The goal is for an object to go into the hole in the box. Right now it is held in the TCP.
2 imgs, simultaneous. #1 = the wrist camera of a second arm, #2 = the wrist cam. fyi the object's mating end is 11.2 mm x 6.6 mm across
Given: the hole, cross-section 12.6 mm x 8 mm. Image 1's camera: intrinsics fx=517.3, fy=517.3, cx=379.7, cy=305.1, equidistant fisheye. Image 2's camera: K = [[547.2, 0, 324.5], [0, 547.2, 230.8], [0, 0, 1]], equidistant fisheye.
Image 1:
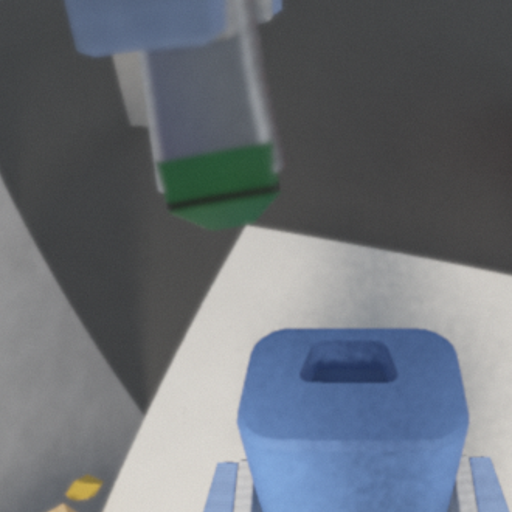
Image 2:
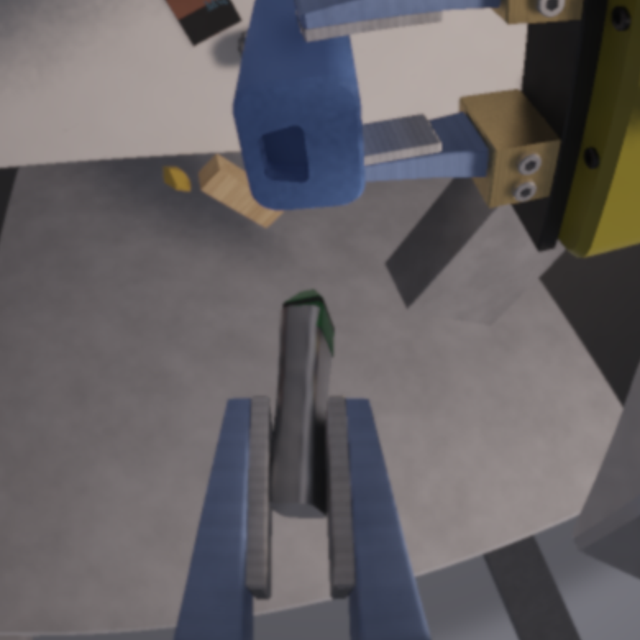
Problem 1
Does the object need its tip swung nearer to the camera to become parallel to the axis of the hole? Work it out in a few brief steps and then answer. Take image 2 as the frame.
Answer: If it were straight, the object would be seen about 52° from end-on
It's seen about 59° from end-on
Its rear end leans 59 - 52 = 7° further from the camera, so its tip points nearer to the camera
So: No

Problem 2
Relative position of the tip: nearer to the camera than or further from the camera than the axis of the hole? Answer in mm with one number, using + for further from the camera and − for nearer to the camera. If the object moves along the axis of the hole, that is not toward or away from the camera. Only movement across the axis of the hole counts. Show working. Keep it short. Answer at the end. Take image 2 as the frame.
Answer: Image 2: tip at [309, 296], hole at [284, 156]
Image 1: tip at [233, 222], hole at [349, 360]
Let g be the gap along the axis, d the offset away from image 2's camera, and s the offset to the right in image 2
s ≈ 4.5 mm
In image 2 it looks 22.2 mm out along the axis: 0.61 g + 0.8 d - 0.03 s = 22.2
In image 1 it looks -11.7 mm across the axis (right is positive): -0.99 d - 0.16 s = -11.7
Solving: g = 22.1 mm, d = 11.1 mm
So: 11.1

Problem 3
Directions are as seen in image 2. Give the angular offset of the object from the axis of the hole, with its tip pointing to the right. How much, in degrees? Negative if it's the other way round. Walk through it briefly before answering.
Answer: Tip at [309, 296]
30 mm back along its center line: [298, 482]
If it were straight, that would be at [313, 475]
The difference has a component of 15.1 px to the left
At about 7.54 px/mm, that's 15.1 / 7.54 = 2.0 mm
Its rear end leans asin(2.0 / 30) = 4° that way, so its tip points to the right
So: 4

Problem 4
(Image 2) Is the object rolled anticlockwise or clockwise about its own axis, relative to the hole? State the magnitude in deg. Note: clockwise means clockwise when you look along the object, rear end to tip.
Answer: 6 degrees anticlockwise
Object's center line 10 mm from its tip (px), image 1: [213, 128]
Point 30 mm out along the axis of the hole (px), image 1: [346, 137]
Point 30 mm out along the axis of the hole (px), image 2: [279, 291]
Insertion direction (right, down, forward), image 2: [-0.03, -0.71, 0.71]
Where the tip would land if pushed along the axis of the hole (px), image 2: [308, 203]
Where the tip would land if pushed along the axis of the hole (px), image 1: [258, 376]
